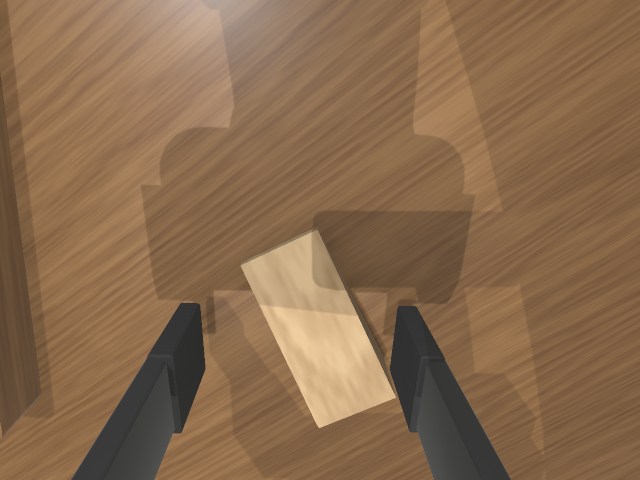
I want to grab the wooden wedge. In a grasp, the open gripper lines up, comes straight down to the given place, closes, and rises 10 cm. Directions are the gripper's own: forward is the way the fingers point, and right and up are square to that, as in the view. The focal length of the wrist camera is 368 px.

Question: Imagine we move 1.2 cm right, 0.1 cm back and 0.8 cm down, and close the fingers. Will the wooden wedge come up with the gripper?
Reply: No

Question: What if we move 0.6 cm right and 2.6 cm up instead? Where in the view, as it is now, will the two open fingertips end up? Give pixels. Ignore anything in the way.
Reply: (217, 264) and (421, 268)
